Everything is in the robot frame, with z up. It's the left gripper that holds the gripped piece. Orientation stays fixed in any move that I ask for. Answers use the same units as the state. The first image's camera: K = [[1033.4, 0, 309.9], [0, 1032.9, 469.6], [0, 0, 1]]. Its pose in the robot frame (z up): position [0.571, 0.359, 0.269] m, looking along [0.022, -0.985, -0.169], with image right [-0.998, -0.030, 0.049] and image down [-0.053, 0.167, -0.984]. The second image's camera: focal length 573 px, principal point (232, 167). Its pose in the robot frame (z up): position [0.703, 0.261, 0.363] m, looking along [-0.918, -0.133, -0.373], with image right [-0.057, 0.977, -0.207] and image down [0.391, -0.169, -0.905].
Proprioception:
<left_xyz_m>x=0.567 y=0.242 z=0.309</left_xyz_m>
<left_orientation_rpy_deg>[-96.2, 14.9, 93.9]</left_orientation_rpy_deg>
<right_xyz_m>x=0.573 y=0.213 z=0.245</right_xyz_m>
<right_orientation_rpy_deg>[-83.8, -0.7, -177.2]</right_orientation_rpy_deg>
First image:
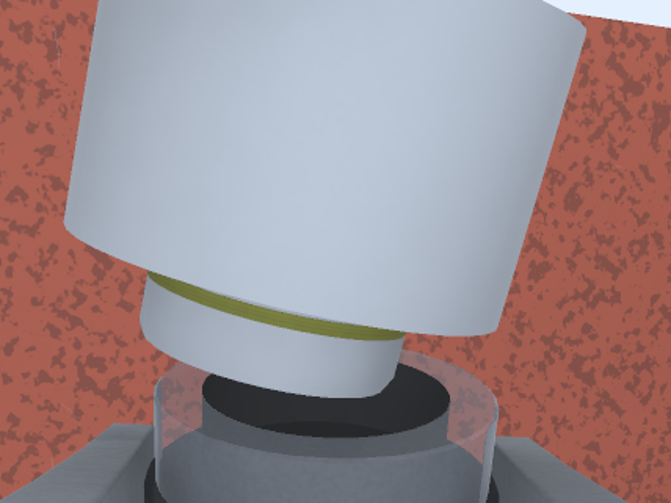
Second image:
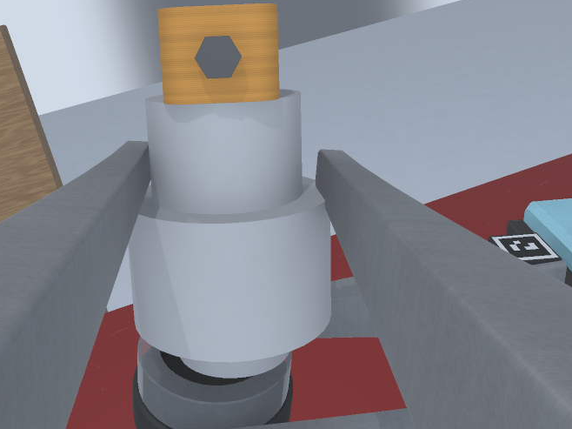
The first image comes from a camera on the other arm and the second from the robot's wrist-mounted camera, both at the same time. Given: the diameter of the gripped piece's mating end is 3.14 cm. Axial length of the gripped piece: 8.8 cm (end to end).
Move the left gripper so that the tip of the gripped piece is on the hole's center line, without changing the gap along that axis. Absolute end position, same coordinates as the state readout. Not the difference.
x=0.559 y=0.237 z=0.310

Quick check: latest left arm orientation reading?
[-96.2, 14.9, 93.9]
